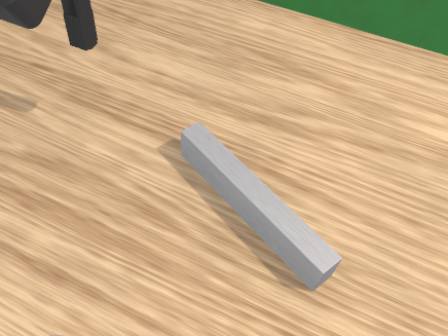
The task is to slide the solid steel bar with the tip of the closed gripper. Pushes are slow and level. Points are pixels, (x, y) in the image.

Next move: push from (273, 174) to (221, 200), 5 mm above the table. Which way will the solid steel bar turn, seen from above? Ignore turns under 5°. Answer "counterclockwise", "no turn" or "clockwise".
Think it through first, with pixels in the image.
In the image, it goes mostly left.
The center of mass is at (251, 199). Projected to the push's height, it's at (249, 206).
The push's line passes above the center of mass.
Pushing left, above the center of mass, turns it counterclockwise.
Answer: counterclockwise
